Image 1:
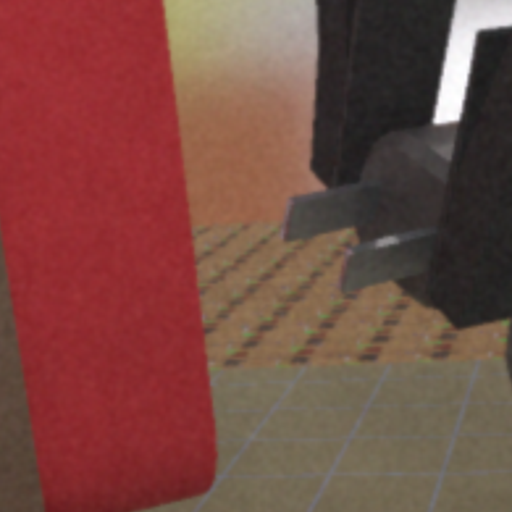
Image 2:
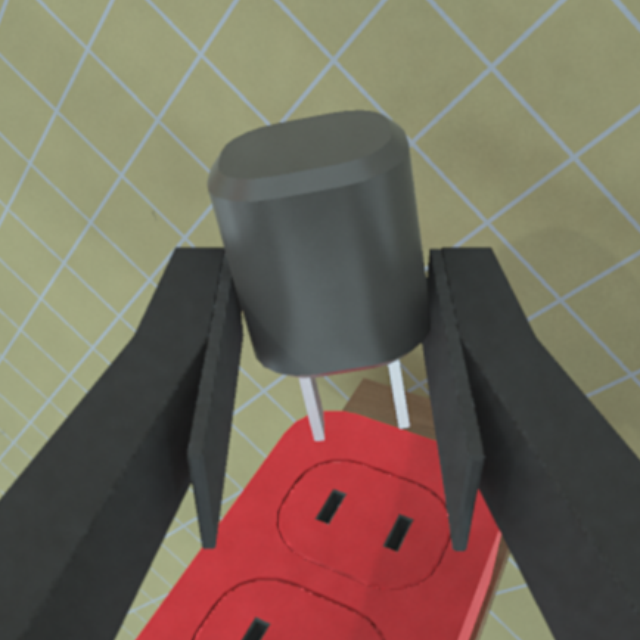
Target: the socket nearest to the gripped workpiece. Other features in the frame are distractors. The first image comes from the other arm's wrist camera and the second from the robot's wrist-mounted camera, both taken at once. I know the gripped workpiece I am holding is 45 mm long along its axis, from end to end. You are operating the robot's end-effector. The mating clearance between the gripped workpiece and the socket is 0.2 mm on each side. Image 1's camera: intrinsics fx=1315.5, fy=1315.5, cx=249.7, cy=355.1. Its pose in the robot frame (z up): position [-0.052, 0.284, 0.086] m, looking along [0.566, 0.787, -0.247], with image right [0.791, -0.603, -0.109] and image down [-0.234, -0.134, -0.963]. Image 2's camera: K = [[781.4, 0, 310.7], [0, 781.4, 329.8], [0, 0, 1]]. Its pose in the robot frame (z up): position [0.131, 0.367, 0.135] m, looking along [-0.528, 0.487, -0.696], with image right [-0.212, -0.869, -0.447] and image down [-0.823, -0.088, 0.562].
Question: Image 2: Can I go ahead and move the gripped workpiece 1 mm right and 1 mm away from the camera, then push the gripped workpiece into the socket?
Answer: No. Tilt the gripped workpiece's rear end 11° right and 4° toward the camera, pivoting on its leading end. Turn it 28° clockwise, as seen from its rear end. Then make that move, and slide it straight in.
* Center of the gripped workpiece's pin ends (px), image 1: (313, 245)
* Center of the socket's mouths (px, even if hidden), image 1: (137, 293)
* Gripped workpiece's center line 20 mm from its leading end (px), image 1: (425, 218)
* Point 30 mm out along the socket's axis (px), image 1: (350, 253)
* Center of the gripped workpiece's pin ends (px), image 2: (360, 422)
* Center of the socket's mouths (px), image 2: (364, 519)
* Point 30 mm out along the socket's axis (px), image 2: (371, 392)
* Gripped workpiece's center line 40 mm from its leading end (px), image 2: (311, 178)
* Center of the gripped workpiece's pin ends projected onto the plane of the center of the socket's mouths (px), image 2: (356, 525)
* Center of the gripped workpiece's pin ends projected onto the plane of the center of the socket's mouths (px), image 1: (134, 279)
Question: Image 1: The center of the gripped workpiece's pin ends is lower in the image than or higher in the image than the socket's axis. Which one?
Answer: Higher
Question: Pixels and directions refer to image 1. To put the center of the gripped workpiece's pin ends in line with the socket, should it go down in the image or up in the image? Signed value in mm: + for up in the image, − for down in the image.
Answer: -2
